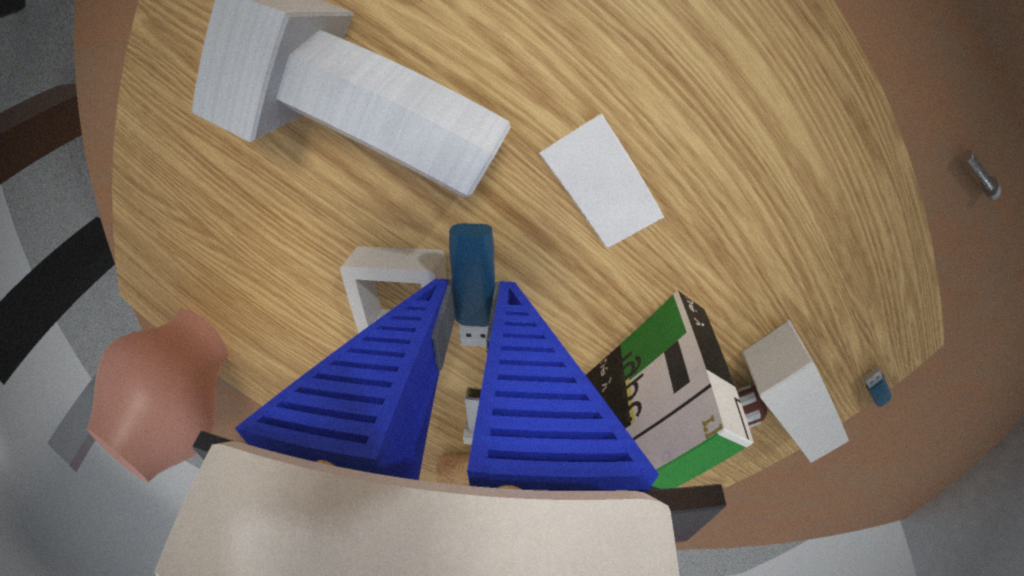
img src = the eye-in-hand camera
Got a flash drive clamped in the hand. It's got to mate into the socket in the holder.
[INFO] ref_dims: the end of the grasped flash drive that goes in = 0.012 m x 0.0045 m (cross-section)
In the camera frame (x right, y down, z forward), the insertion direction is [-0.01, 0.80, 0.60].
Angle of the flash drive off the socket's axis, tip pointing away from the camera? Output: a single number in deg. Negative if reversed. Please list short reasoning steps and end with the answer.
Tip at (477, 342)
30 mm back along its center line: (473, 277)
If it were straight, that would be at (473, 277)
The difference has a component of 0.0 px closer to the camera
At about 1.71 px/mm, that's 0.0 / 1.71 = 0.0 mm
Its tail end leans asin(0.0 / 30) = 0° that way
=> 0
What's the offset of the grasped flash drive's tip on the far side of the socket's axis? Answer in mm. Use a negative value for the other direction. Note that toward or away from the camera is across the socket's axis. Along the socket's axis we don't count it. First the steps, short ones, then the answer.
Tip at (477, 342), socket at (481, 393)
Gap along the axis ≈ 35.2 mm
Pushed straight in, it lands at (481, 398)
Its miss has a component of 4.7 px closer to the camera
Scale that way ≈ 1.75 px/mm
Offset = 4.7 / 1.75 = 2.7 mm
=> -2.7
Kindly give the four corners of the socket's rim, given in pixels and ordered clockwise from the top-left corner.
(469, 388), (496, 391), (494, 399), (467, 396)
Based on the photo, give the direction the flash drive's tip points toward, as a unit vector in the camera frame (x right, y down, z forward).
[-0.01, 0.80, 0.60]
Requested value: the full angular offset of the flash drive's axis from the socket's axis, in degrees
0°
